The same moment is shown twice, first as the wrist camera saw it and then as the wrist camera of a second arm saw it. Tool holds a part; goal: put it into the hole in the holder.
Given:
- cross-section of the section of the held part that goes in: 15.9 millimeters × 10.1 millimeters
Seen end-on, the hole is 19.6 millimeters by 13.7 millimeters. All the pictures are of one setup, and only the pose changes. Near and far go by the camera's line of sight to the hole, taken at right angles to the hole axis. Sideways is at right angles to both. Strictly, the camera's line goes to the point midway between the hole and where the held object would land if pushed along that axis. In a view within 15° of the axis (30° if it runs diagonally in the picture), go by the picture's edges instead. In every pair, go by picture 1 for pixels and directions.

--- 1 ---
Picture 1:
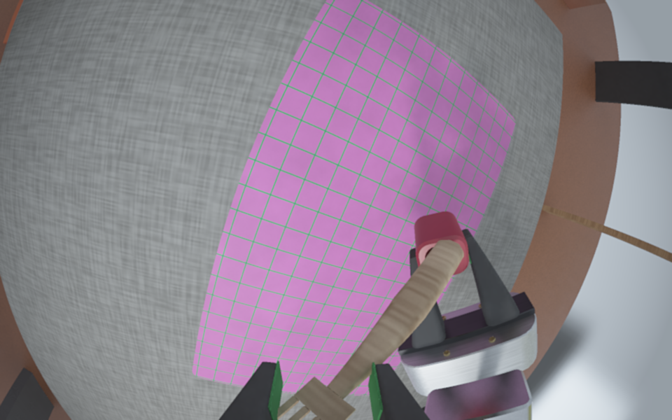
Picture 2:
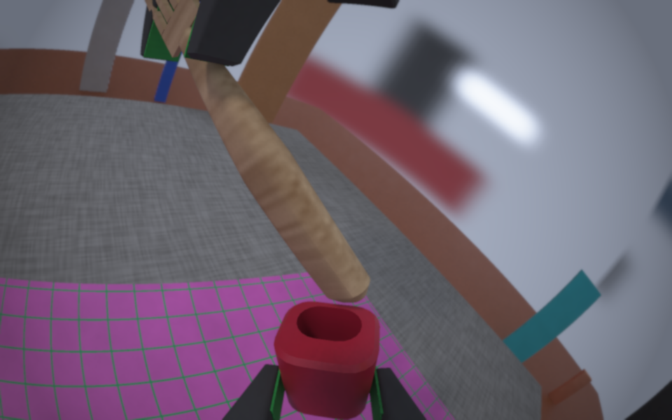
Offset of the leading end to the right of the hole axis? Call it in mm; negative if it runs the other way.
6.9
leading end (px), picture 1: [452, 245]
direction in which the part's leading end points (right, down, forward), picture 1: [0.67, -0.46, 0.58]

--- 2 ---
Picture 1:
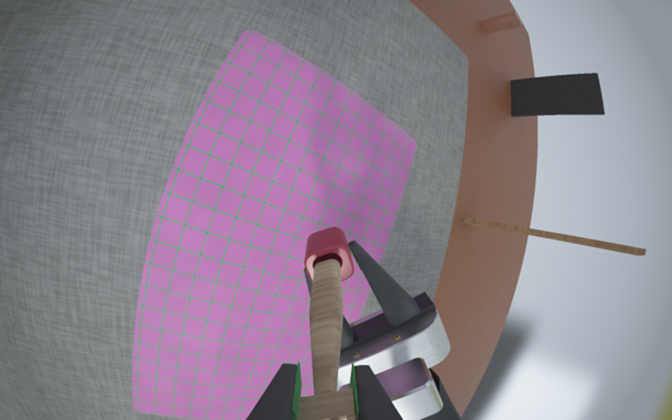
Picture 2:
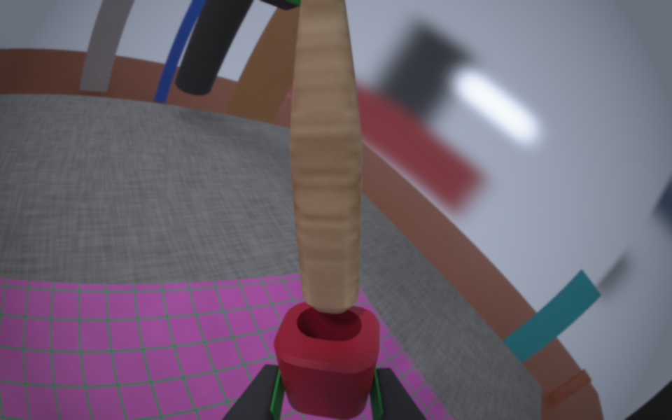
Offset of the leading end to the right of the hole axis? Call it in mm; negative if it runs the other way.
-0.3
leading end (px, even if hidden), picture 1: [327, 265]
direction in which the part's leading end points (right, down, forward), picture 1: [-0.02, -0.27, 0.96]

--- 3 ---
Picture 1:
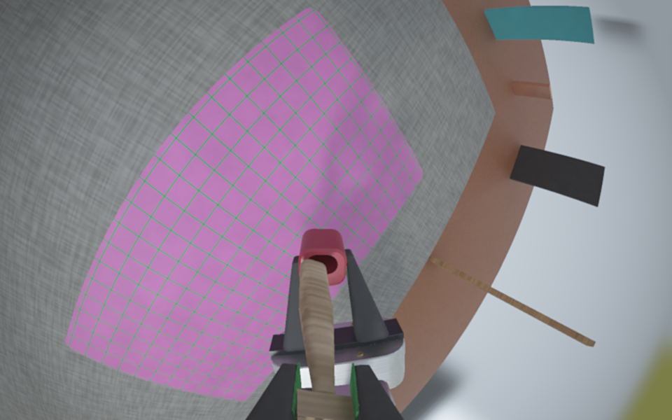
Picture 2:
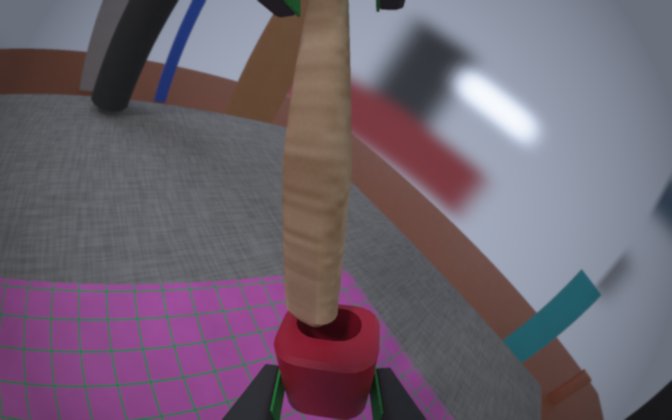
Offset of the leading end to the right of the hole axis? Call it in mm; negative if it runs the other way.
-5.6
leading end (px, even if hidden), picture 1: [312, 265]
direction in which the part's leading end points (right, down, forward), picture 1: [-0.11, -0.27, 0.96]
